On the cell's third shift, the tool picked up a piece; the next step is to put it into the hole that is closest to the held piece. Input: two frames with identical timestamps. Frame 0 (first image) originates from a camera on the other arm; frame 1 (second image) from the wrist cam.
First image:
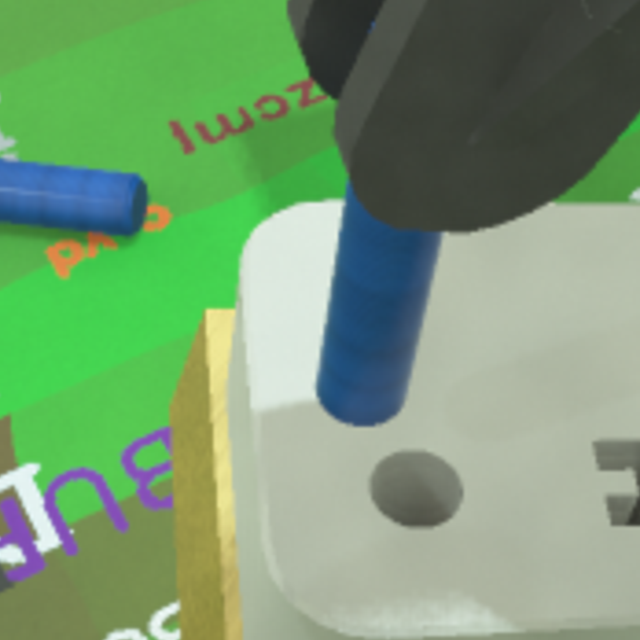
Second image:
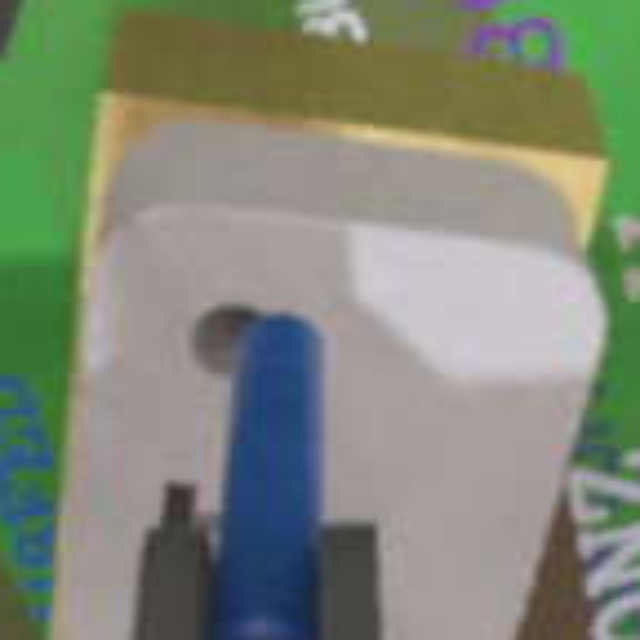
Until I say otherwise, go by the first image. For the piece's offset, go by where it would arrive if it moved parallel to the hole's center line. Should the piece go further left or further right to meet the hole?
right
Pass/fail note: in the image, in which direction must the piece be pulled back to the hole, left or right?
Right
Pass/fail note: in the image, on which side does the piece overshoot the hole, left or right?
Left
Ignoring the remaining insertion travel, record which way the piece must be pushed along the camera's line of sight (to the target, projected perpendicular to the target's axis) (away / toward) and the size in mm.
Toward, 1.3 mm
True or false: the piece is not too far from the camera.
False
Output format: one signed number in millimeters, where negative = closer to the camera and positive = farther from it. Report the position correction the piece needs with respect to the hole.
-1.3
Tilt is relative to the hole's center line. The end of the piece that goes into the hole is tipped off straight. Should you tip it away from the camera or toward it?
toward
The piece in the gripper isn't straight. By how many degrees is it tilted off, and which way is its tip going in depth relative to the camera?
3°, tip away from the camera
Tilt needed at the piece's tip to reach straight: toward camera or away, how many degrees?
Toward, 3°
